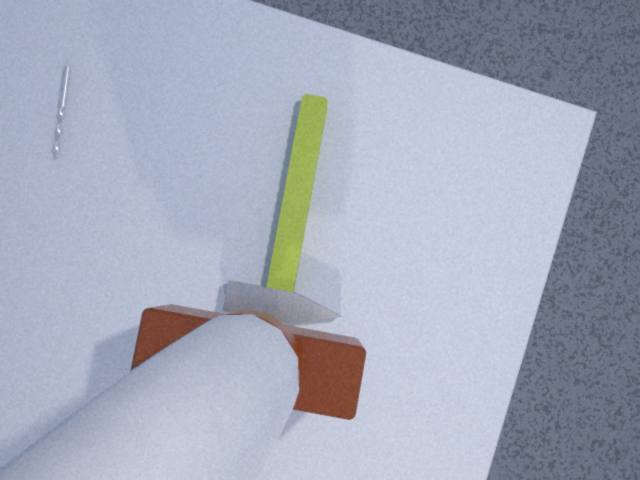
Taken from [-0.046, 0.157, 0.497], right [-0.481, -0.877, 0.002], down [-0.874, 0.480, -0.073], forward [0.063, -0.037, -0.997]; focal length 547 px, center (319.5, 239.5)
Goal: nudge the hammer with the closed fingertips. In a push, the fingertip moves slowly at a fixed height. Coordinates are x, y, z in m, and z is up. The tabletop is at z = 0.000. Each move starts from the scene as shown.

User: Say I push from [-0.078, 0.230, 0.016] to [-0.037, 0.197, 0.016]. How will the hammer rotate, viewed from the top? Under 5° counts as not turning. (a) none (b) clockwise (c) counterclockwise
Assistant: a

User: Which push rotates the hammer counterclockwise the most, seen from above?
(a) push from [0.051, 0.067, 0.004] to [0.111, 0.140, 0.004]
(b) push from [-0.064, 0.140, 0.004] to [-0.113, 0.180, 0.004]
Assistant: (a)

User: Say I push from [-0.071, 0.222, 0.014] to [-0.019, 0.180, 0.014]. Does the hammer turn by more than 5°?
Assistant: No.

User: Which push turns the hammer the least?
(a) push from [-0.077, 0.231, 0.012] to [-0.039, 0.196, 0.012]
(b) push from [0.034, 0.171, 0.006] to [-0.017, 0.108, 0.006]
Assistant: (a)

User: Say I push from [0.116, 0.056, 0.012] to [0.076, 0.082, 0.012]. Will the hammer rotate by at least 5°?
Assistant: No
